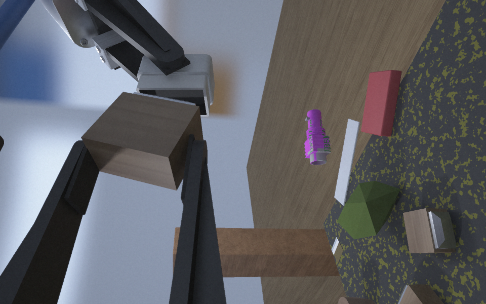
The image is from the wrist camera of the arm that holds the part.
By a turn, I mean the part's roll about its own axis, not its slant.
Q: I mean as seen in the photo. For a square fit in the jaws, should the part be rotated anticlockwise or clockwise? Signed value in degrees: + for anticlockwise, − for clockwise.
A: 1
